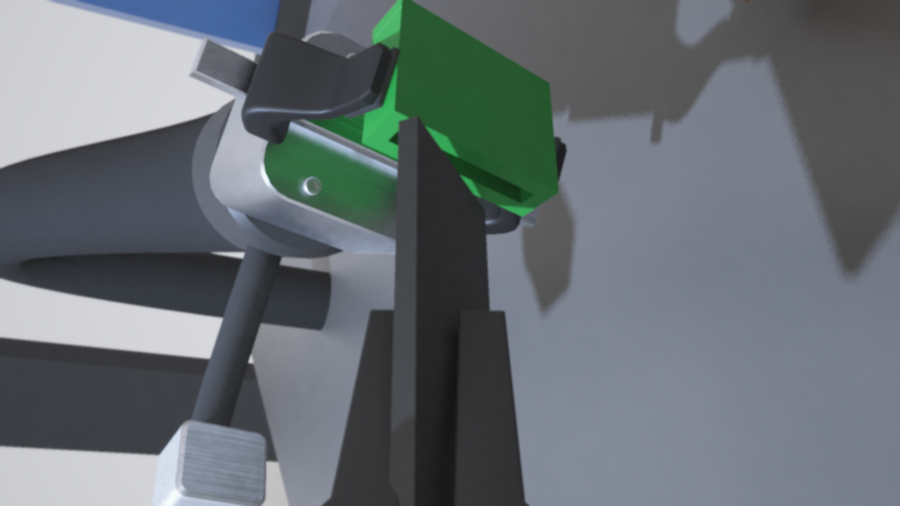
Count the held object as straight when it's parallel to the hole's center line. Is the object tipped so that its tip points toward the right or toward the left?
Its tip points toward the left.
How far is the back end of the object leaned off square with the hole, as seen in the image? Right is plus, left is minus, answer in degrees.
2°
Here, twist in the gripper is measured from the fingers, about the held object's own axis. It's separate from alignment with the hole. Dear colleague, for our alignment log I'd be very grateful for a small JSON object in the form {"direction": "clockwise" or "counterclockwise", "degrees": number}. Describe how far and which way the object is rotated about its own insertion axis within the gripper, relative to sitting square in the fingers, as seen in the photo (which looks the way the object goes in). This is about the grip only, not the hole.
{"direction": "counterclockwise", "degrees": 21}
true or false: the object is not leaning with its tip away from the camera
true
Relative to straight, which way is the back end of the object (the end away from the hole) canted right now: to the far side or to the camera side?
Far side
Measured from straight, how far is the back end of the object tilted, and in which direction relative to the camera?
2°, away from the camera
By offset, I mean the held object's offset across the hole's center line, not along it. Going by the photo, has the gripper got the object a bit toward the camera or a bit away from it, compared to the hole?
A bit toward the camera, 5 mm.
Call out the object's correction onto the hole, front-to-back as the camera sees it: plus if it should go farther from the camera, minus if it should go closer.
+5 mm
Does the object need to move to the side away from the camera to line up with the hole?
Yes
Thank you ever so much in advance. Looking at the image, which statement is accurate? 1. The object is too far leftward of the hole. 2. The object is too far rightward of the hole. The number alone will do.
1
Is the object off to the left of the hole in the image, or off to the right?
It's off to the left.
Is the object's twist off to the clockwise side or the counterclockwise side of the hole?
clockwise
